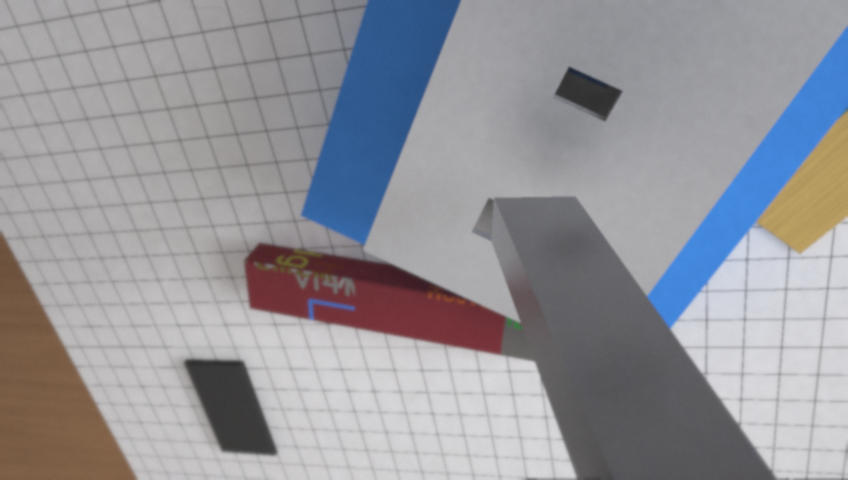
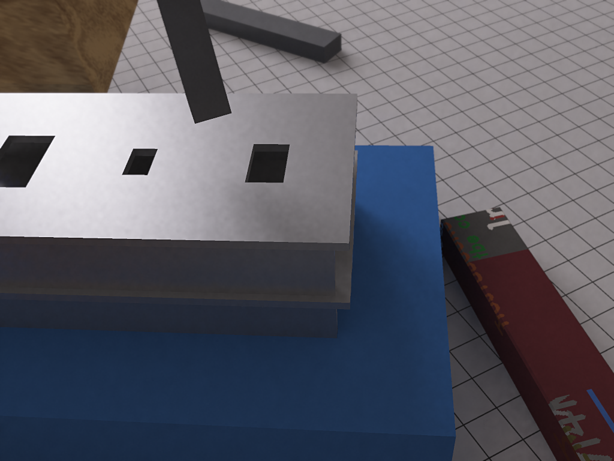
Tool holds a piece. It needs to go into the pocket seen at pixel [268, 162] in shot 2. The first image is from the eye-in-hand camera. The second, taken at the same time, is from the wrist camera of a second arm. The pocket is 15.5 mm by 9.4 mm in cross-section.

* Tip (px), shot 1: (532, 219)
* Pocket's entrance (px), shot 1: (513, 230)
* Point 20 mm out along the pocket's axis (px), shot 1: (499, 282)
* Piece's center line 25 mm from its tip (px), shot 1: (568, 287)
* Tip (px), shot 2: (209, 110)
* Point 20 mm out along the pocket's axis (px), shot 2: (260, 93)
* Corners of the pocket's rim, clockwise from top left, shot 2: (253, 144), (289, 144), (283, 182), (244, 182)
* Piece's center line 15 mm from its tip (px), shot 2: (191, 47)
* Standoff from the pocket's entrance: 15.2 mm
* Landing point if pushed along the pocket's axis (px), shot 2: (218, 161)
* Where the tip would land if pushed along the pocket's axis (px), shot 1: (540, 183)

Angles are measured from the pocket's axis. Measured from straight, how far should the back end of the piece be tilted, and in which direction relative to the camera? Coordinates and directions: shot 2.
17°, toward the camera

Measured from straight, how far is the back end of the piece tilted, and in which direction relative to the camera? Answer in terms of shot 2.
17°, away from the camera

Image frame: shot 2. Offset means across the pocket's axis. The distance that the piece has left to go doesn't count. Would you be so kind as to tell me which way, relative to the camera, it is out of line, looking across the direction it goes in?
Away from the camera

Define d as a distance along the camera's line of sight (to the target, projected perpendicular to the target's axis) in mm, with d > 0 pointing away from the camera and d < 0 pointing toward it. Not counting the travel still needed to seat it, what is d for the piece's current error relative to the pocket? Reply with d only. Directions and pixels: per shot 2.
3.2

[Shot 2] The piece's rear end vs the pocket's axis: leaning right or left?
Left

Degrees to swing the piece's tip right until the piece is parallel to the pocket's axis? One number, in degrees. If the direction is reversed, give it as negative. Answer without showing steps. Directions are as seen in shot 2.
-7

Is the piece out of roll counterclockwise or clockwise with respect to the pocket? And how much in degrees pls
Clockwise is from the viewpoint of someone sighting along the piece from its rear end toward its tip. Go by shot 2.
21° counterclockwise
